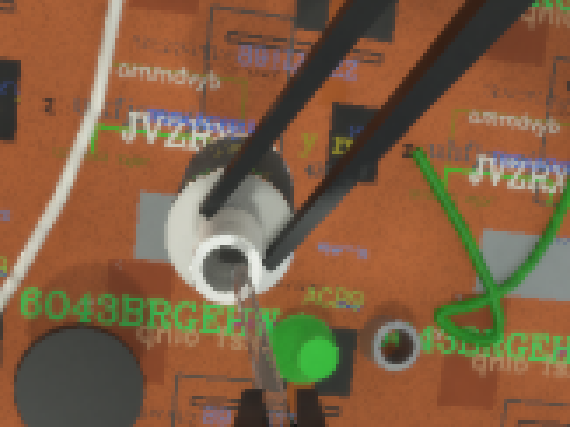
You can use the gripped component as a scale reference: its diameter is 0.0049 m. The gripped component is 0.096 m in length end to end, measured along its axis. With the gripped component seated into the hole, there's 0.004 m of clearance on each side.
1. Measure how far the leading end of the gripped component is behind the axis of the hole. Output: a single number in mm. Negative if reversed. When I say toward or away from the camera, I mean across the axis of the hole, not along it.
-3.2

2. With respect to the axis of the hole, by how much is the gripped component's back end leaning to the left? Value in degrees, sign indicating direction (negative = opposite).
-6.2

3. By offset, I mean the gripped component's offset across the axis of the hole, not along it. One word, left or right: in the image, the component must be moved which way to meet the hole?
left

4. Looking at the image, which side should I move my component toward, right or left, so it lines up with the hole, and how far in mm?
Left, 3.6 mm
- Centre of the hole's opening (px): (226, 269)
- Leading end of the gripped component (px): (239, 274)
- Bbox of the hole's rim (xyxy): [201, 245, 250, 293]

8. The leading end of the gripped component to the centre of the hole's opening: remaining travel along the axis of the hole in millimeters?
Hard to tell from this far: about 0 to 22 mm. A closer look would settle it.
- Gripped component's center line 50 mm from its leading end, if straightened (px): (232, 339)
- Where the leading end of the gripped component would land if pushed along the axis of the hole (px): (241, 259)
